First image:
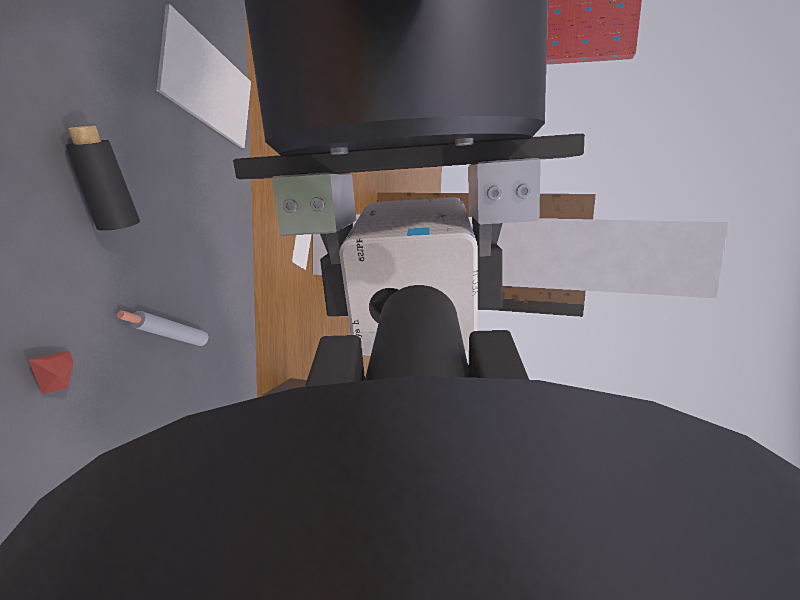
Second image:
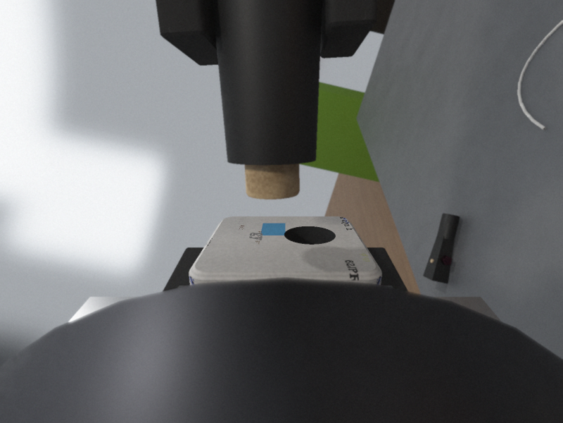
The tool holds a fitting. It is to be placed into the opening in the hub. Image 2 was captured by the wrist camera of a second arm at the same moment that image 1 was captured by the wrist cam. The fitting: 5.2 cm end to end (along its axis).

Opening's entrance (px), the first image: (390, 308)
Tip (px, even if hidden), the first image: (419, 306)
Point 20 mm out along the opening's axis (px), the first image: (384, 340)
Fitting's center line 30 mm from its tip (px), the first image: (418, 370)
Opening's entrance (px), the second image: (309, 234)
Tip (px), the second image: (272, 193)
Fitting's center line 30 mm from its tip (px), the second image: (269, 49)
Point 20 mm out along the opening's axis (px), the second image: (311, 157)
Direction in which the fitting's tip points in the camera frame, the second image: [0.02, 0.96, 0.28]
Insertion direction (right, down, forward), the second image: [0.00, 0.95, 0.31]
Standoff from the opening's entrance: 12.3 mm
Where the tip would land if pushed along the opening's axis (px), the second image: (273, 242)
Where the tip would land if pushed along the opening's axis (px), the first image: (419, 289)
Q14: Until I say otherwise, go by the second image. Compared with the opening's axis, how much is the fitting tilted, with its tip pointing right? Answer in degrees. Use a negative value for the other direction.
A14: +1
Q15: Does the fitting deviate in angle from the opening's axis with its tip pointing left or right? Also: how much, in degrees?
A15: Right, 1°
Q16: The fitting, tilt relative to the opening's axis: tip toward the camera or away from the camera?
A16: Toward
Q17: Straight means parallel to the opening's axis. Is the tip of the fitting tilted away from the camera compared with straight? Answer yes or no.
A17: no
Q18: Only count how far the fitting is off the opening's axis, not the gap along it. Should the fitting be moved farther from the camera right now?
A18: Yes
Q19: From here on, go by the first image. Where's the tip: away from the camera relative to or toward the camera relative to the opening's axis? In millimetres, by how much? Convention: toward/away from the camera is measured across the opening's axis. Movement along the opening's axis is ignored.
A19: Toward, 7.4 mm
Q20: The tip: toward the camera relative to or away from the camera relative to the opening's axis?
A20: Toward
